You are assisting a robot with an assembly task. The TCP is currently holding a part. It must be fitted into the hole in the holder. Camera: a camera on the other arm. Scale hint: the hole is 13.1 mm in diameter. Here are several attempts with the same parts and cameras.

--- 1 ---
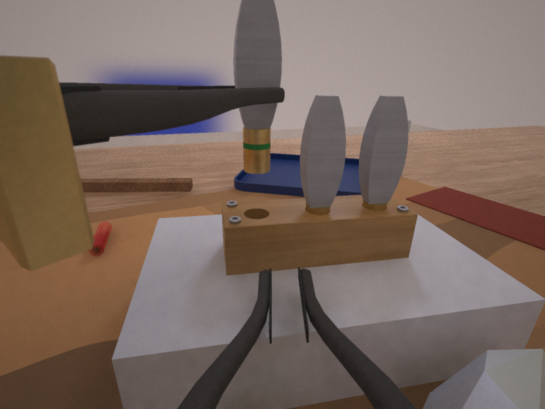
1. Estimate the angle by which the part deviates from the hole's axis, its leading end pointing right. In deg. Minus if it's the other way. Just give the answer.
0
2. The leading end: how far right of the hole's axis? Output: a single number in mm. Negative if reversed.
0.0
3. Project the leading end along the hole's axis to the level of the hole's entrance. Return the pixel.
(256, 213)

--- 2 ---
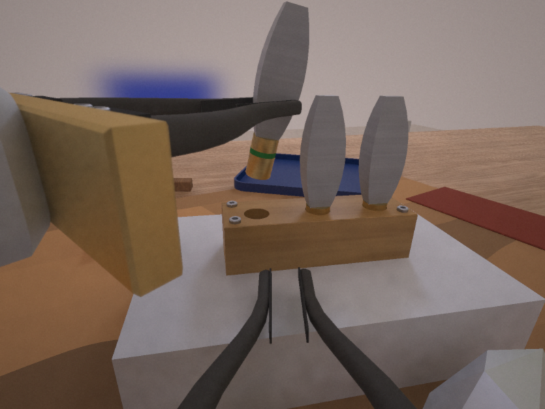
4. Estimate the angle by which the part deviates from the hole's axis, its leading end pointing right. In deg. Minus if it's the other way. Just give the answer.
-12
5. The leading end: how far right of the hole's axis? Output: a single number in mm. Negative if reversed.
0.5
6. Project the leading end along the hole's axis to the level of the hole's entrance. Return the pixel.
(257, 209)

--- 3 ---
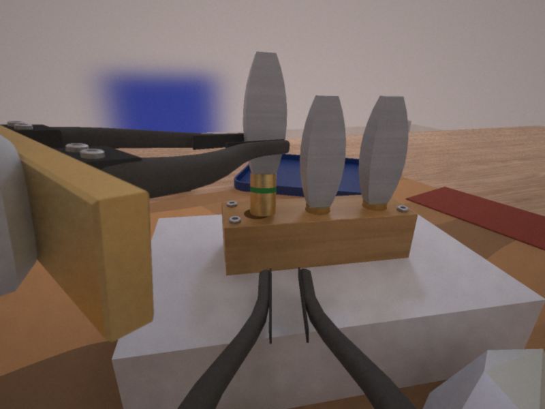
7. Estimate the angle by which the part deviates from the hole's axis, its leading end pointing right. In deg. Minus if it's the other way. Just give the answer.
0
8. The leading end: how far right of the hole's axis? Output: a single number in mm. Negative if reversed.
3.1
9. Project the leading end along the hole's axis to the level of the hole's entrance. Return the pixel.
(262, 215)

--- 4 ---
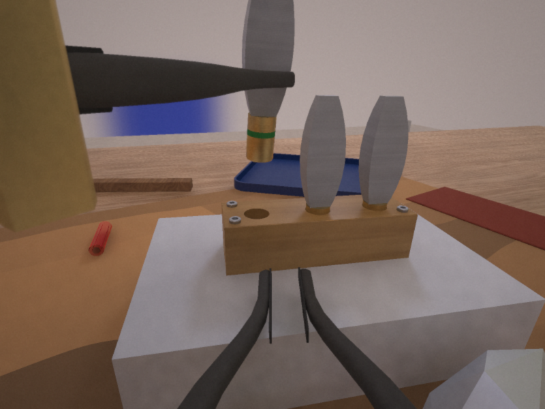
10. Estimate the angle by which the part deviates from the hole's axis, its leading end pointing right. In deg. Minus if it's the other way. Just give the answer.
-4
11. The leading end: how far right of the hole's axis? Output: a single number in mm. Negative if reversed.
1.2
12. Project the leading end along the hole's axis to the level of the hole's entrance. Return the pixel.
(259, 214)
